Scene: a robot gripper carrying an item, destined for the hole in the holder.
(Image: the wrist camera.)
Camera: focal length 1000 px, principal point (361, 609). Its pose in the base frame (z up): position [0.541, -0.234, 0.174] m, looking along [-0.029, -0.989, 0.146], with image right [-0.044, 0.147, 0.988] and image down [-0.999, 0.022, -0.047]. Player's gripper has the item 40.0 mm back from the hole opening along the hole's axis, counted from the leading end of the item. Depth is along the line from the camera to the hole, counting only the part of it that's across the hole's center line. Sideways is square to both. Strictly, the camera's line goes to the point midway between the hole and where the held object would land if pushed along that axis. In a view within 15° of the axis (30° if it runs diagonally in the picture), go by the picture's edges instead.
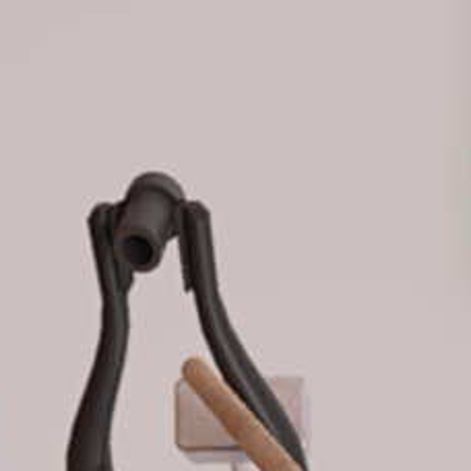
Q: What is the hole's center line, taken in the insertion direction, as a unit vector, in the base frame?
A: [0.66, -0.74, 0.14]

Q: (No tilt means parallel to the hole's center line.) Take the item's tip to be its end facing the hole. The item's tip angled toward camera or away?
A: away

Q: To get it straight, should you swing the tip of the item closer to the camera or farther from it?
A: closer

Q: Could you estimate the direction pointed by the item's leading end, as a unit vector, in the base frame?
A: [0.58, -0.75, -0.33]

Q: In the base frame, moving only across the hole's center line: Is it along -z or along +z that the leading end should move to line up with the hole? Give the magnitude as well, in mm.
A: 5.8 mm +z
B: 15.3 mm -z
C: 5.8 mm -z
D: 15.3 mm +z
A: B

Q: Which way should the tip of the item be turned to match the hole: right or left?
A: Right

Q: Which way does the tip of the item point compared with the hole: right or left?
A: Left
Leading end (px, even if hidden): (193, 368)
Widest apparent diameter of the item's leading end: 23 px
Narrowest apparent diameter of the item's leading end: 20 px
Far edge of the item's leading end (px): (190, 379)
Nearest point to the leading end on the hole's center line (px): (94, 355)
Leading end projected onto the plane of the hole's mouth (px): (220, 262)
